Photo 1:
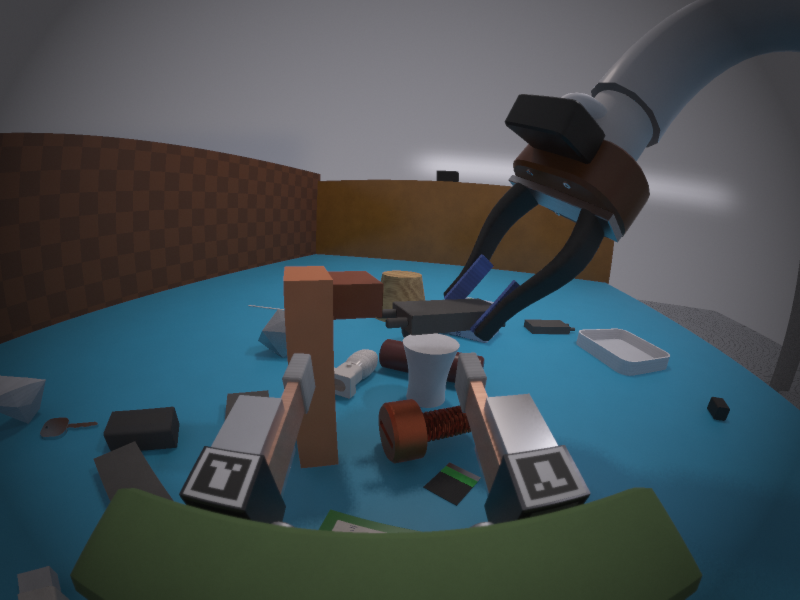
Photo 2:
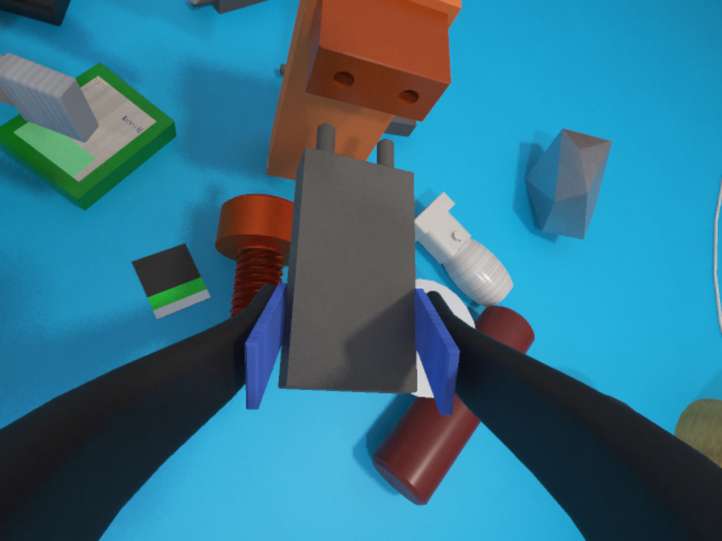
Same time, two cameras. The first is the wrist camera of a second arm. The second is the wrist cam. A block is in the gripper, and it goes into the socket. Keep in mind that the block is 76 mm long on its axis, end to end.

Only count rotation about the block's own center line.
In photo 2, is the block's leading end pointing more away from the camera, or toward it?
Away
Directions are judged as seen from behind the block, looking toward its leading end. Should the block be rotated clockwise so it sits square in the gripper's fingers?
No
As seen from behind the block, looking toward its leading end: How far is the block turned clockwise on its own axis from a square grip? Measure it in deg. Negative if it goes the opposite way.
18
